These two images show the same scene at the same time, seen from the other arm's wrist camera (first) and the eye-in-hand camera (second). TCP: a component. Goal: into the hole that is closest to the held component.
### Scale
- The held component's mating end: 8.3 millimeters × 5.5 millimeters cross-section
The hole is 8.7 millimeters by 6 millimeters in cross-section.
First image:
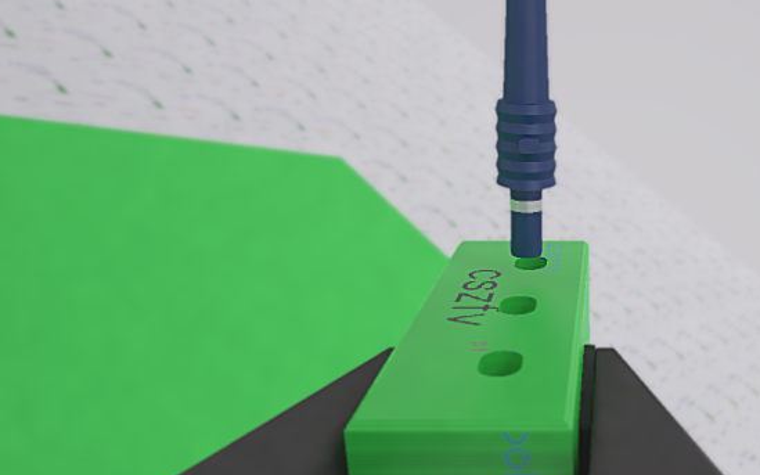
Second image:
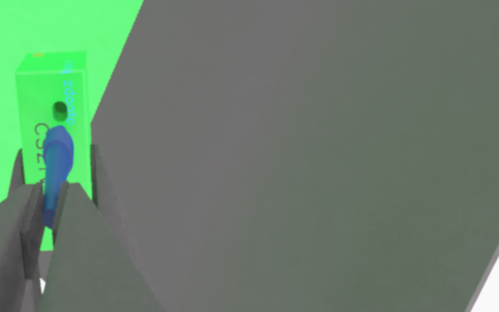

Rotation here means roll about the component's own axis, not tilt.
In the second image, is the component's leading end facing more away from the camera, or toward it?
away
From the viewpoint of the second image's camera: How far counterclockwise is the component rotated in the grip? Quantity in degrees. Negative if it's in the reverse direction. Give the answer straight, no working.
8.5
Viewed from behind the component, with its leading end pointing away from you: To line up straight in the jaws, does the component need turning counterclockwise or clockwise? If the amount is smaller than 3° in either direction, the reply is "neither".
clockwise
